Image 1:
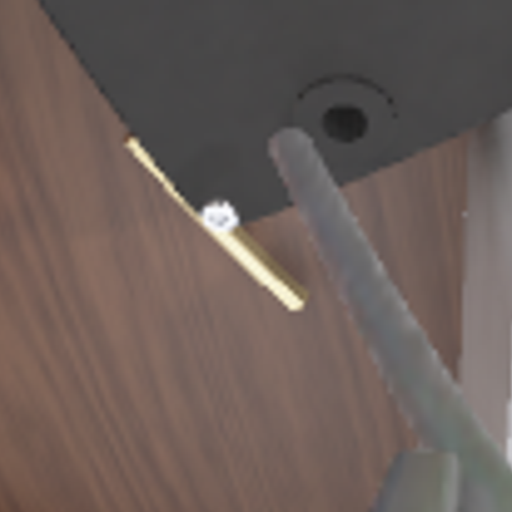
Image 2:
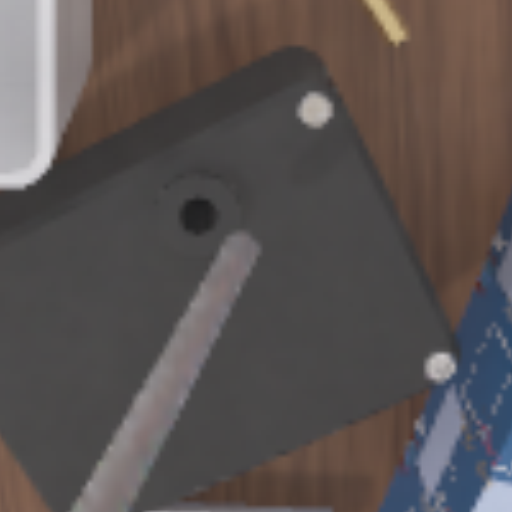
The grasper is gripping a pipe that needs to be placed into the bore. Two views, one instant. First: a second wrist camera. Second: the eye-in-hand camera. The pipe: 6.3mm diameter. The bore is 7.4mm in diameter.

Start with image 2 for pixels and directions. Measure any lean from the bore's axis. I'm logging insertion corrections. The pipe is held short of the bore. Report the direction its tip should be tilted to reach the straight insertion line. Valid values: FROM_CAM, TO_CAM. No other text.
FROM_CAM

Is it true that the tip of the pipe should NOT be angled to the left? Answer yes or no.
no

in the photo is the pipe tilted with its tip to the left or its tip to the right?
right

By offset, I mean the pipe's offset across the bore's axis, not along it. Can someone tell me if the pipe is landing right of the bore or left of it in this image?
It's landing right of it.

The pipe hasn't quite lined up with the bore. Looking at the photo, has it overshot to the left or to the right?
It has overshot to the right.

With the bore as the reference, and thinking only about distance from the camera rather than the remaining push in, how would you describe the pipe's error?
Further from the camera than the target

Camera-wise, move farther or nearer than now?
Nearer
